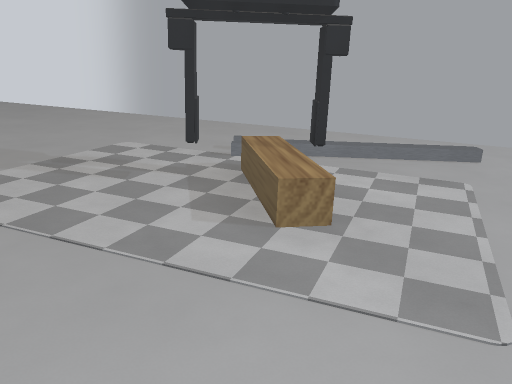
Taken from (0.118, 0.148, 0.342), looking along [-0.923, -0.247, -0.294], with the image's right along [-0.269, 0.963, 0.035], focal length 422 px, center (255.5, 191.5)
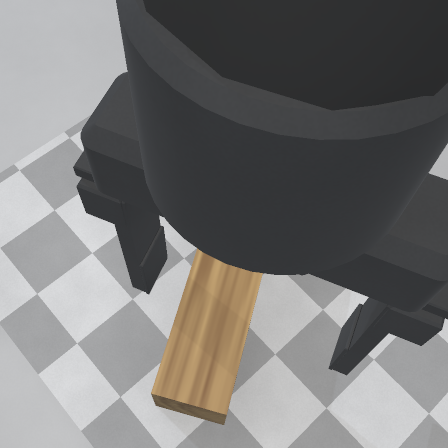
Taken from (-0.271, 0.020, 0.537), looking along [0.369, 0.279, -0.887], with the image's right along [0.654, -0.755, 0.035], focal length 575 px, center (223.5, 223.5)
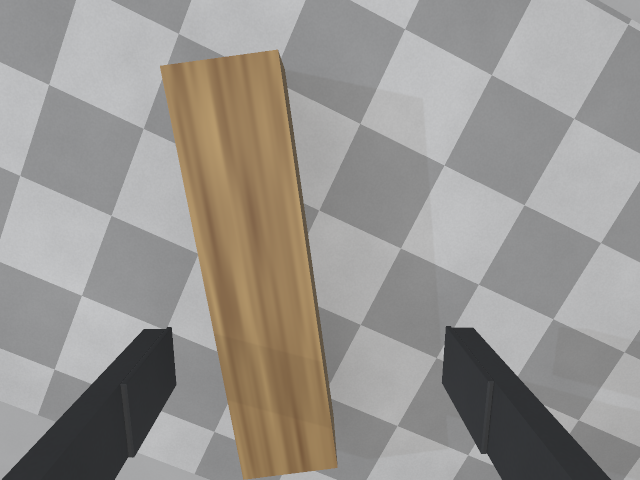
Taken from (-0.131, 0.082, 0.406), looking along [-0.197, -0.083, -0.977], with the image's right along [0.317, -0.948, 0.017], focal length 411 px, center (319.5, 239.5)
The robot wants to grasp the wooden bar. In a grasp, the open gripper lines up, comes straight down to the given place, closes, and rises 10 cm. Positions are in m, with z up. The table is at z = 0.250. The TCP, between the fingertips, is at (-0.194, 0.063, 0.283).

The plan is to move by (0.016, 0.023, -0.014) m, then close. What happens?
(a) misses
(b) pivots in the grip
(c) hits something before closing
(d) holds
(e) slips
d

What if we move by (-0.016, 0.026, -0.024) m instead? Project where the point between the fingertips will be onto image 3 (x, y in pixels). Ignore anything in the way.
(232, 341)
